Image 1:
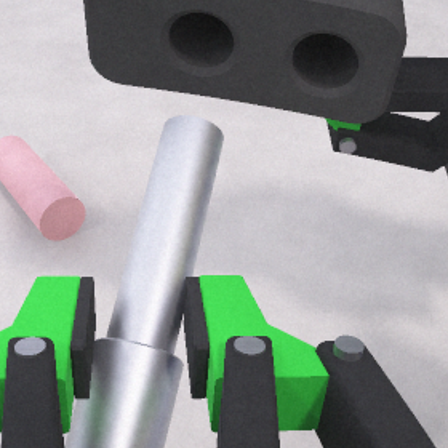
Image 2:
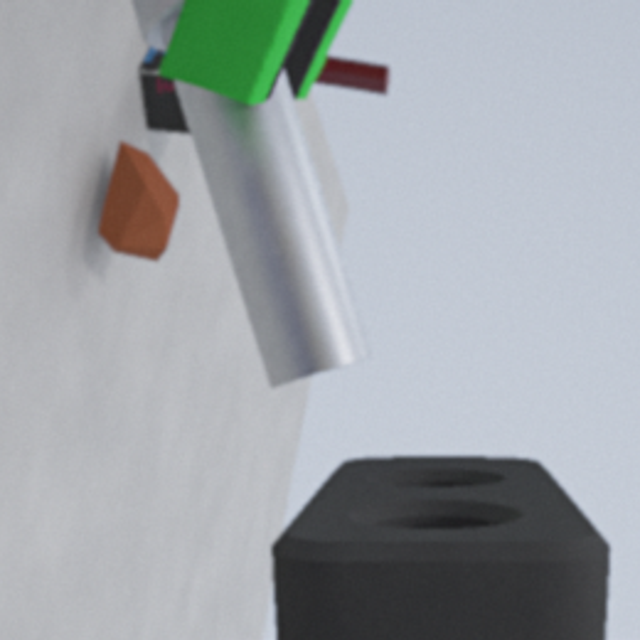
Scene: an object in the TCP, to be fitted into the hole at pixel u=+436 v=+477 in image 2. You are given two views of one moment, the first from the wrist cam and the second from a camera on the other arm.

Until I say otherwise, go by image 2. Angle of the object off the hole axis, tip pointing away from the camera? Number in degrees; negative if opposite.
-1.1
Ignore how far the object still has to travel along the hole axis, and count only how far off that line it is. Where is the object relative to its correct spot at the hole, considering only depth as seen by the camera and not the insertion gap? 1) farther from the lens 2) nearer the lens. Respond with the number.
2
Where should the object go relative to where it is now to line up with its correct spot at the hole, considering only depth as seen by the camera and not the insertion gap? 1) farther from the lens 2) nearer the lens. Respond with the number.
1
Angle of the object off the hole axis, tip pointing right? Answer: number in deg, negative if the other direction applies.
16.0
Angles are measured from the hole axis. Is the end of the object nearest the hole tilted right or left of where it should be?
right
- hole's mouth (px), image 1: (199, 44)
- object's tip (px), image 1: (193, 133)
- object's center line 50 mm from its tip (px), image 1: (134, 366)
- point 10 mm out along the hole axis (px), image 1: (190, 70)
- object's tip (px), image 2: (322, 372)
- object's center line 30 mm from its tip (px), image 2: (250, 142)
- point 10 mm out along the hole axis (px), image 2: (436, 396)
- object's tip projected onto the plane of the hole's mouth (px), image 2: (324, 480)
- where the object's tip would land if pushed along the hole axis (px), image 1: (205, 96)
